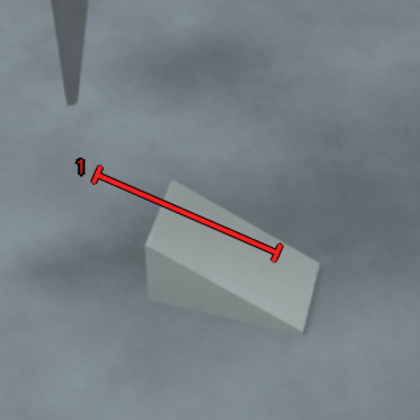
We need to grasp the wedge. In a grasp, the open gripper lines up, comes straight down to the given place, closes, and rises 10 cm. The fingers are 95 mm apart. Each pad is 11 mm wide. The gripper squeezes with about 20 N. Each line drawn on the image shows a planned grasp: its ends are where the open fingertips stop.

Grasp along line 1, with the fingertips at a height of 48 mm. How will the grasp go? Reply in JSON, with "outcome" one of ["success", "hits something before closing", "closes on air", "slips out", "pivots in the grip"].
{"outcome": "closes on air"}
